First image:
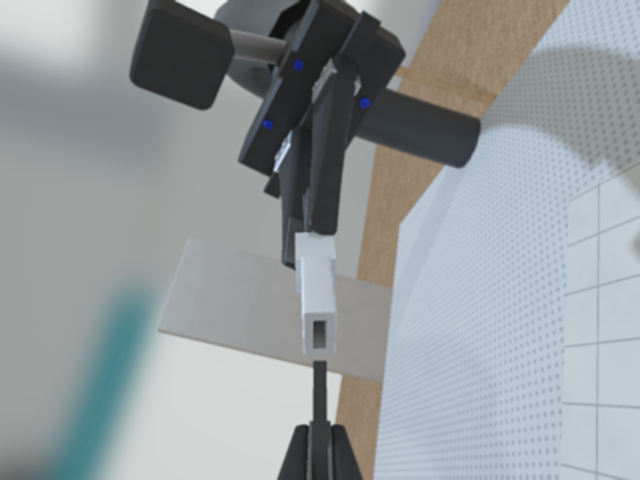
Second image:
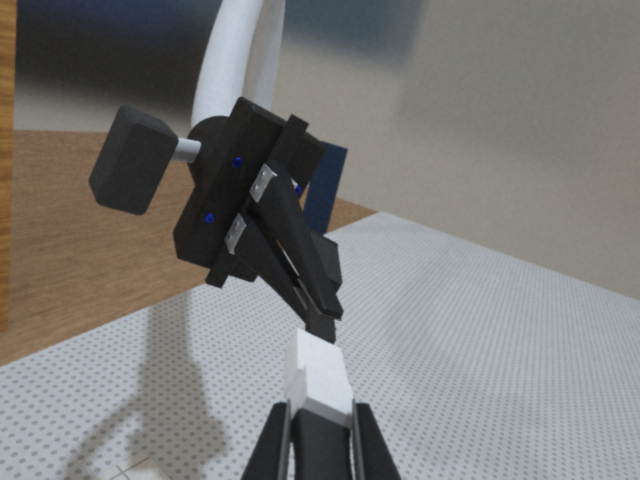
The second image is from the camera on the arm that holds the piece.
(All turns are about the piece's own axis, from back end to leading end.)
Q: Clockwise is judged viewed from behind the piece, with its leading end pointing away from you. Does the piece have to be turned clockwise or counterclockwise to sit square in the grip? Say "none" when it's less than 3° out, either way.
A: Counterclockwise
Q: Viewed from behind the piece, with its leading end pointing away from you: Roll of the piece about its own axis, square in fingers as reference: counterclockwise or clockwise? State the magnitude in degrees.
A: Clockwise, 28°
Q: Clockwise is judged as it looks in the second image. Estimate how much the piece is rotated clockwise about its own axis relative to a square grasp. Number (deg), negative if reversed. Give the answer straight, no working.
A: 28
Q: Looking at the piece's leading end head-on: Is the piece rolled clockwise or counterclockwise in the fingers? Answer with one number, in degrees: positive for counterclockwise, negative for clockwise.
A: 28
